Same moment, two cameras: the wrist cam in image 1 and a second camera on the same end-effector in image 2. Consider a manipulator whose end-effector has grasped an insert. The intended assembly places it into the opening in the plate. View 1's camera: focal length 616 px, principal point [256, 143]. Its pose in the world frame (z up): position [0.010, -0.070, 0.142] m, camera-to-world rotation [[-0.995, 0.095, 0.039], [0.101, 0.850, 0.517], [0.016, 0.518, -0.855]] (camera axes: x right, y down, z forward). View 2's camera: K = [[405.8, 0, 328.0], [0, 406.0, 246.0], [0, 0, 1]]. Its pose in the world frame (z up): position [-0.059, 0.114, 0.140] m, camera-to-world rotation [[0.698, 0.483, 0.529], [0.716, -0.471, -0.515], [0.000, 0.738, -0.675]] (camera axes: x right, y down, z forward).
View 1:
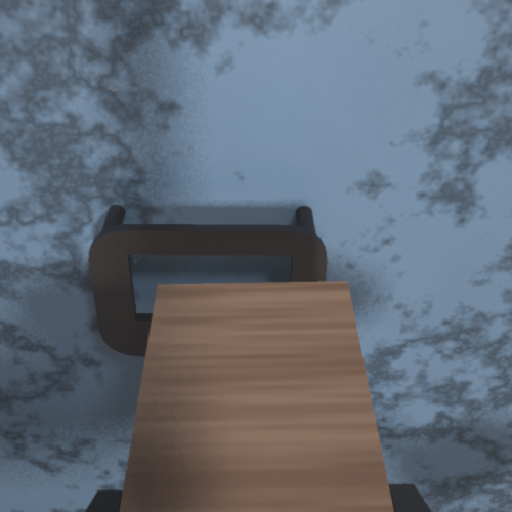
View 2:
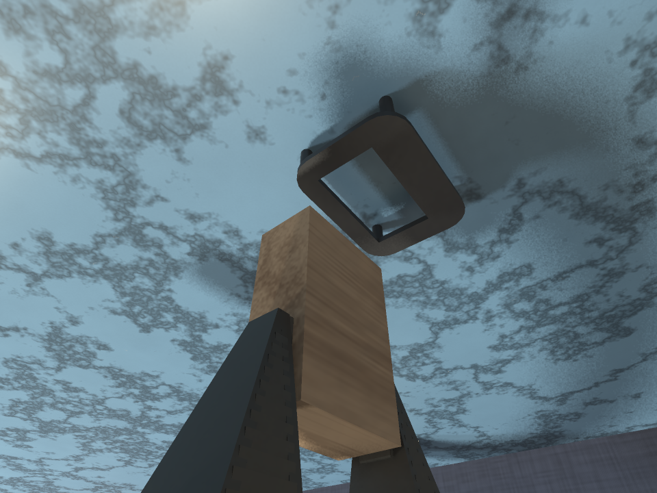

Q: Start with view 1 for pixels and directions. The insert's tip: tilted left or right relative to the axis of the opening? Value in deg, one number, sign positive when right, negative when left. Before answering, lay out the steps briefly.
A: Tip at [253, 317]
30 mm back along its center line: [255, 440]
If it were straight, that would be at [255, 440]
The difference has a component of 0.0 px right
At about 5.37 px/mm, that's 0.0 / 5.37 = 0.0 mm
Its tail end leans asin(0.0 / 30) = 0° that way
Final answer: 0

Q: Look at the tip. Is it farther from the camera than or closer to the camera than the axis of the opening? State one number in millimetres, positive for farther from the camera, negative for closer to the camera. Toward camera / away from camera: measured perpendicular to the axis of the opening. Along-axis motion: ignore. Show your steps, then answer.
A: View 1: tip at [253, 317], opening at [211, 289]
View 2: tip at [324, 252], opening at [375, 200]
Let g be the gap along the axis, d the offset away from view 1's camera, and s the offset to the right in view 1
s ≈ 10.7 mm
In view 1 it looks 5.9 mm out along the axis: 0.7 g + 0.71 d - 0.03 s = 5.9
In view 2 it looks 16.4 mm out along the axis: 0.66 g - 0.33 d - 0.67 s = 16.4
Solving: g = 26.9 mm, d = -17.7 mm
Final answer: -17.7

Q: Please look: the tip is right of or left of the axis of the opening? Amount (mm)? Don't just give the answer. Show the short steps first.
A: Tip at [253, 317], opening at [211, 289]
Gap along the axis ≈ 26.8 mm
Pushed straight in, it lands at [252, 241]
Its miss has a component of 39.5 px right
Scale that way ≈ 3.68 px/mm
Offset = 39.5 / 3.68 = 10.7 mm
Final answer: Right, 10.7 mm

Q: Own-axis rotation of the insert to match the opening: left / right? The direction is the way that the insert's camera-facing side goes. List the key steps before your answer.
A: Across its tip, its midline runs from [162, 319] to [344, 316]
Matched to the opening, that would run from [161, 317] to [344, 318]
So it's rolled about 2° left
Final answer: Right
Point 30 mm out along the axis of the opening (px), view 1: [205, 380]
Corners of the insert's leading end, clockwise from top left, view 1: [157, 284], [347, 280], [341, 349], [166, 352]
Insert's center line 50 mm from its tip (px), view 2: [323, 386]
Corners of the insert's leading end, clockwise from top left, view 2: [262, 235], [309, 205], [381, 268], [336, 290]
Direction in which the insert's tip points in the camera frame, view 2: [0.00, -0.74, 0.67]
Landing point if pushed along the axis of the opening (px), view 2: [324, 203]

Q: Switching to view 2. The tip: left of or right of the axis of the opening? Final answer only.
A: Left

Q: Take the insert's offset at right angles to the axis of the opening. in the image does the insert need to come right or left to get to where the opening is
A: right
